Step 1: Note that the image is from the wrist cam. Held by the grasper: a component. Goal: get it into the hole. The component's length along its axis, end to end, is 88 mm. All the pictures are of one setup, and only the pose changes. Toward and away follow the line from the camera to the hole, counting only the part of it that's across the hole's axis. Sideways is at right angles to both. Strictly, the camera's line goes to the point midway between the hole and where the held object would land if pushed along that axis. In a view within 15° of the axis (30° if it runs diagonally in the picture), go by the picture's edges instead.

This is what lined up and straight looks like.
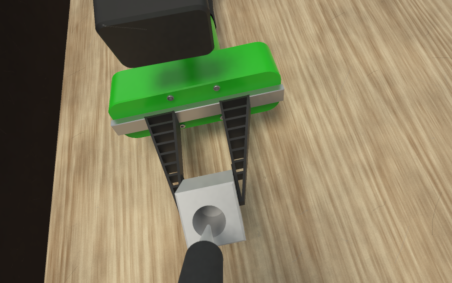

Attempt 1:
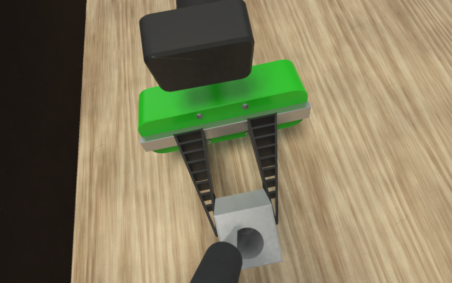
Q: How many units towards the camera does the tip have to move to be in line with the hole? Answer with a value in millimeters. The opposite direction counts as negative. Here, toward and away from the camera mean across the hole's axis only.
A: -13.6

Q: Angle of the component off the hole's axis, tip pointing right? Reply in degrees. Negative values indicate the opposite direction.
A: 10.5

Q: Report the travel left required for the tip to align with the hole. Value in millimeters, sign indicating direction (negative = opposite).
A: -5.0

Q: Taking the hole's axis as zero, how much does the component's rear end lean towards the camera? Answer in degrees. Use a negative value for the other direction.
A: 1.7

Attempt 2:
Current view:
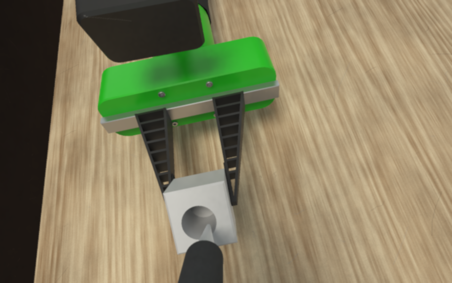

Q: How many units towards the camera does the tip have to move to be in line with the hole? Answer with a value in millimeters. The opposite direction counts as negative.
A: 0.7

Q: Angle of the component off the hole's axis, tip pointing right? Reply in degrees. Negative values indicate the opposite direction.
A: 0.0

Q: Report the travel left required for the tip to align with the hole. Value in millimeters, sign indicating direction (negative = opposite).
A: 5.1

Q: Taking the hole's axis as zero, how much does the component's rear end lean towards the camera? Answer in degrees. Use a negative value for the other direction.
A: 0.0

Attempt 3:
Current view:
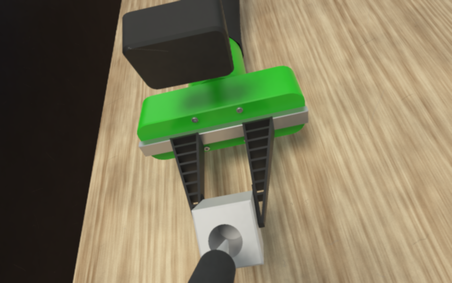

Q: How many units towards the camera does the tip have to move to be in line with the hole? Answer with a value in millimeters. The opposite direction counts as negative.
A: -0.9

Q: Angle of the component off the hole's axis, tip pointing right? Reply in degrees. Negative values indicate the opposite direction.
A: 0.0

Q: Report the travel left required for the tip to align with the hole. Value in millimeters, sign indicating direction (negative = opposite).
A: 0.5

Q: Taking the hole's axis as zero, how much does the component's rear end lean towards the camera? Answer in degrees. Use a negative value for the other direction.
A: 0.0

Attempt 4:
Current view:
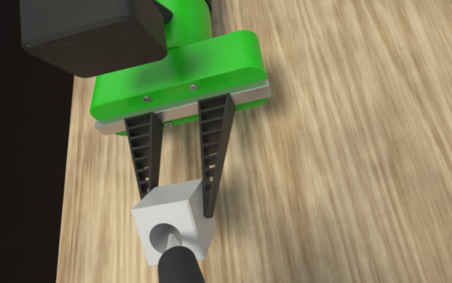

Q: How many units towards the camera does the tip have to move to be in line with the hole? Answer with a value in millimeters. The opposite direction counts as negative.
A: -5.2

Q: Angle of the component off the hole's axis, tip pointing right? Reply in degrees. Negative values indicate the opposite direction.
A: -14.7

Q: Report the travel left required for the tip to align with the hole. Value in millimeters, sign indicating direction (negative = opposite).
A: 1.2

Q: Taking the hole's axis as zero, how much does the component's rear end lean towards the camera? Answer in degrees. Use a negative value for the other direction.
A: 21.6

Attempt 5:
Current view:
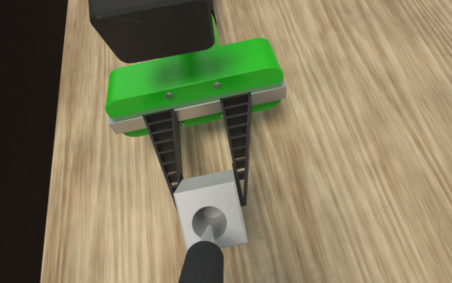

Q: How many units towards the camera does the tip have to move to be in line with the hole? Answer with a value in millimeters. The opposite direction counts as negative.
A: 1.8

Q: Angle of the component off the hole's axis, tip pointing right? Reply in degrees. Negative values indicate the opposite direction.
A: 0.3

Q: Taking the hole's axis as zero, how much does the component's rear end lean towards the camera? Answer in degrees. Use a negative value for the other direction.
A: 0.0

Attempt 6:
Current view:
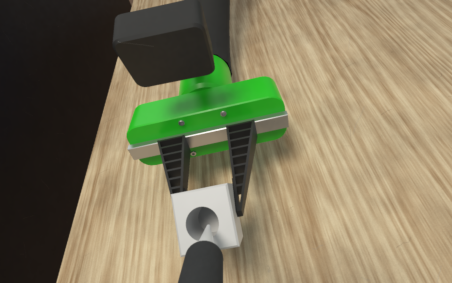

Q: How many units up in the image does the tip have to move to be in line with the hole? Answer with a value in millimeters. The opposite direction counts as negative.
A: 0.5

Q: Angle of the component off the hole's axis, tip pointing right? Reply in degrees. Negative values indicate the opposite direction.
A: -6.8

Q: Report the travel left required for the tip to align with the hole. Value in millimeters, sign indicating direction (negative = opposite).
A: 4.4

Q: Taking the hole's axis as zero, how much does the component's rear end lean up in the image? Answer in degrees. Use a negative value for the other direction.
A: -14.5

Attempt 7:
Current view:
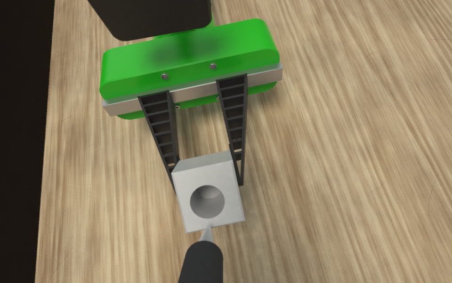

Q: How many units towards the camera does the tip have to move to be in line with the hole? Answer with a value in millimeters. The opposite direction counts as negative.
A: 12.0

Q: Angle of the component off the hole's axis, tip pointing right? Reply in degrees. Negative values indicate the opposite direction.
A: 1.7

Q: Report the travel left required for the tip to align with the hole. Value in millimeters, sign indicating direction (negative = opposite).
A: 1.5

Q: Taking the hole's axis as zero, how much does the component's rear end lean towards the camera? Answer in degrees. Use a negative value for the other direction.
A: 2.0
